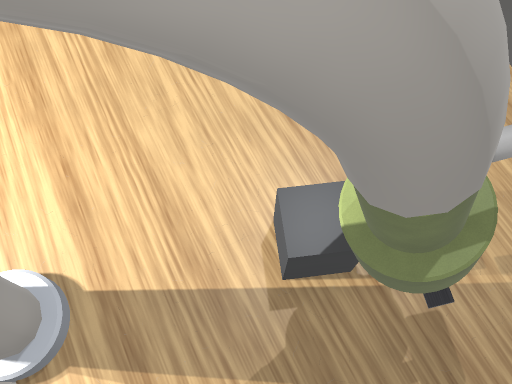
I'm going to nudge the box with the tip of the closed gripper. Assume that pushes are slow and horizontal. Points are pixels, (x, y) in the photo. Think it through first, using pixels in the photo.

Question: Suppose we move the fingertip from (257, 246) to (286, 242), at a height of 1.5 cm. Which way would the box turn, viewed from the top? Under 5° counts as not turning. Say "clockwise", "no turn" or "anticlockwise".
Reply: Center of mass: (316, 232)
The line of the push goes through the center of mass.
That leaves almost no lever to turn it.
Answer: no turn
